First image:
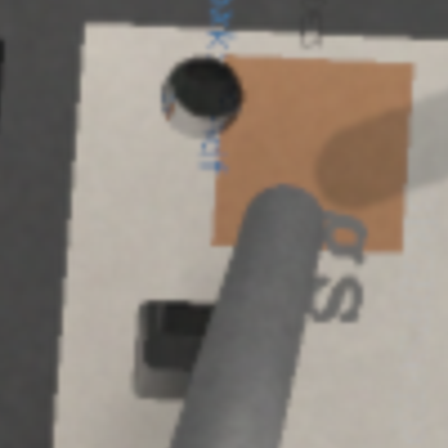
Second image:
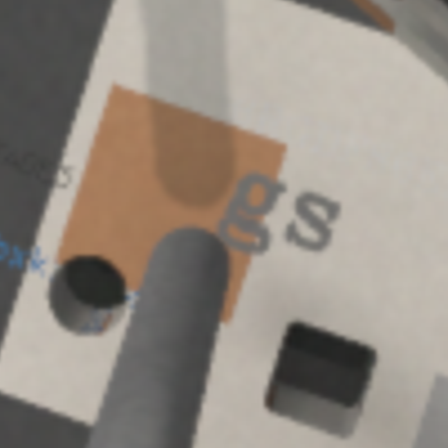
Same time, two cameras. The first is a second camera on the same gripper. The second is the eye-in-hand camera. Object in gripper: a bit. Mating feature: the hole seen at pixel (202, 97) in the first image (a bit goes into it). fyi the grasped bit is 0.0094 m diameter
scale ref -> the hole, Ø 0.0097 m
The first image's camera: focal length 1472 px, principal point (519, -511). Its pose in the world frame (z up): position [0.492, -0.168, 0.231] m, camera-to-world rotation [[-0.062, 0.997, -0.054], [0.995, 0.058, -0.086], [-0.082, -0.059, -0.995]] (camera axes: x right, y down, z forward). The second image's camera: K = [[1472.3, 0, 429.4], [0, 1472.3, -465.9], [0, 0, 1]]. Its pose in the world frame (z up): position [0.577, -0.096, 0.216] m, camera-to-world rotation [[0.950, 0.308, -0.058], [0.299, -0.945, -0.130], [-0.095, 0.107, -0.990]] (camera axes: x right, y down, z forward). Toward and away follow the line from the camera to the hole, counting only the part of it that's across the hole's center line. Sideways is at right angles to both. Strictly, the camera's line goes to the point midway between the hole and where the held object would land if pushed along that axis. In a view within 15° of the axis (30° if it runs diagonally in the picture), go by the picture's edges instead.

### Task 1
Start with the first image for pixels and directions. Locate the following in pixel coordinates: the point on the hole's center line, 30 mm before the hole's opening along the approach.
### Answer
(150, 208)

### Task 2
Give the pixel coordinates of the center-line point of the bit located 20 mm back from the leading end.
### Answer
(257, 326)

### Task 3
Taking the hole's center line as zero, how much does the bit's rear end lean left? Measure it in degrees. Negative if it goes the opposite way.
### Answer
0

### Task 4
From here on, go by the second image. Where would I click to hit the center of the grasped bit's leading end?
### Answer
(191, 262)

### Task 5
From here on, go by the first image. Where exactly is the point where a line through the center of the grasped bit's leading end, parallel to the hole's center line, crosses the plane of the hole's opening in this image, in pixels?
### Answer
(291, 195)

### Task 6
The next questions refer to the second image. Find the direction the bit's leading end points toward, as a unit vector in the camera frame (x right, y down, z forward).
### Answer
[-0.02, -0.03, 1.00]

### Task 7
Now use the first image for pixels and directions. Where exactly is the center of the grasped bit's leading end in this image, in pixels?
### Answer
(285, 220)

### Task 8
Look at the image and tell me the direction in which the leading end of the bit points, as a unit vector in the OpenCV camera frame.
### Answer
[-0.02, -0.03, 1.00]

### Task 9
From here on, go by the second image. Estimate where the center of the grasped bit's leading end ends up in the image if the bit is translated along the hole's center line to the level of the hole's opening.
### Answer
(203, 235)

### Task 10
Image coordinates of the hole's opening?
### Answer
(88, 295)

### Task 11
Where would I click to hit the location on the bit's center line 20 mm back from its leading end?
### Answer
(162, 368)

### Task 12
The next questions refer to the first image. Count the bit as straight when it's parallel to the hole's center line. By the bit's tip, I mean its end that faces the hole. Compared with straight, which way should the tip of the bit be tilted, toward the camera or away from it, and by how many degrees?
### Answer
Away from the camera, 5°

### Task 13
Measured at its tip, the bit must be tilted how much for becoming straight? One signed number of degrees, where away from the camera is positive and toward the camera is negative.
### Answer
+5°

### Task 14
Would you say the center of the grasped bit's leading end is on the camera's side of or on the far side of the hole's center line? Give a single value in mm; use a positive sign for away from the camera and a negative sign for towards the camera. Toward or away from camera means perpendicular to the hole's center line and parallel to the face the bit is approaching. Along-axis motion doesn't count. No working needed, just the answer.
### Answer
+7.5

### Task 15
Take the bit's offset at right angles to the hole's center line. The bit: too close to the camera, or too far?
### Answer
Too far
